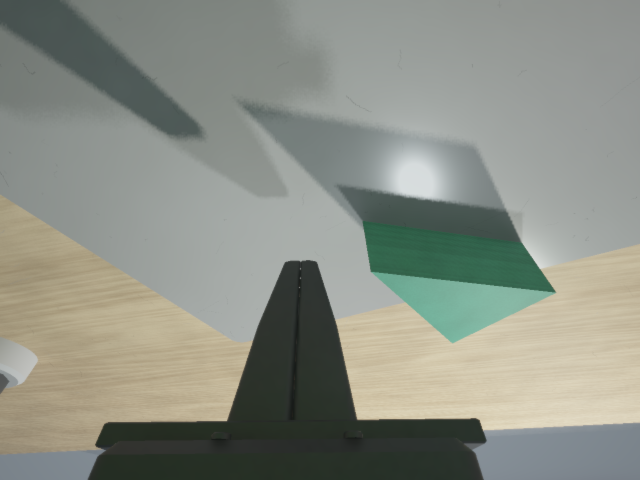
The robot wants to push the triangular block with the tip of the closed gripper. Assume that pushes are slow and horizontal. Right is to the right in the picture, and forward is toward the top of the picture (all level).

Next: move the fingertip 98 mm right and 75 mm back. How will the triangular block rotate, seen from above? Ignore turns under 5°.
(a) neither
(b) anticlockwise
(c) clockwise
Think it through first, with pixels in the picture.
The push goes from [301, 262] to [459, 337].
In the picture, it goes mostly right.
The center of mass is at [451, 280]. Projected to the push's height, it's at [457, 296].
The push's line passes below the center of mass.
Pushing right, below the center of mass, turns it counterclockwise.
Answer: b

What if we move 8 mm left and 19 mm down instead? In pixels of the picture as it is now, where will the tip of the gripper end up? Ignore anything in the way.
[286, 233]

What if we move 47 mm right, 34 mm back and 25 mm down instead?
[384, 265]

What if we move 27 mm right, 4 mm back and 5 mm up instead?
[359, 276]
